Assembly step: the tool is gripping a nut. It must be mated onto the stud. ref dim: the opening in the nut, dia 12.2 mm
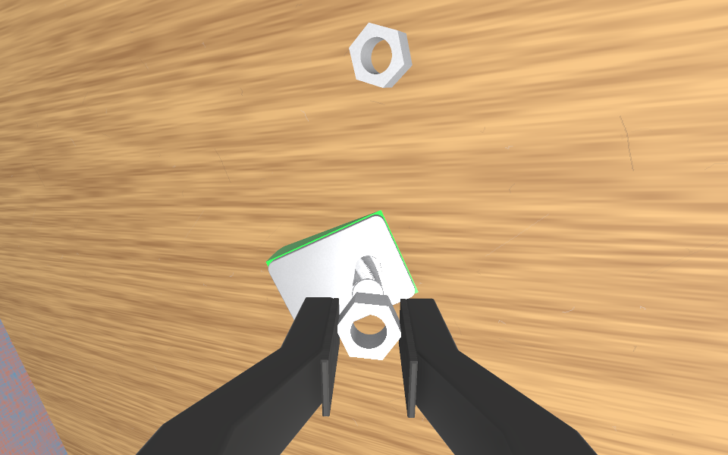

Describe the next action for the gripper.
Shift the nut 0.8 mm to the left and 8.3 mm nearer to the camera. Then guide it straight on.
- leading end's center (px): (369, 318)
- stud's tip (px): (367, 294)
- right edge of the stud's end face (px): (383, 294)
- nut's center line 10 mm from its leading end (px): (368, 331)
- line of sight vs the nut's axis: 24.7°
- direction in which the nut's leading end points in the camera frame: [0.04, -0.18, 0.98]
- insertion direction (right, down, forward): [0.01, -0.18, 0.98]
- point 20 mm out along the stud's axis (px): (367, 317)
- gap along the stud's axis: 2.2 mm
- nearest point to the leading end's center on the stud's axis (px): (367, 296)
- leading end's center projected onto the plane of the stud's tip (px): (369, 316)
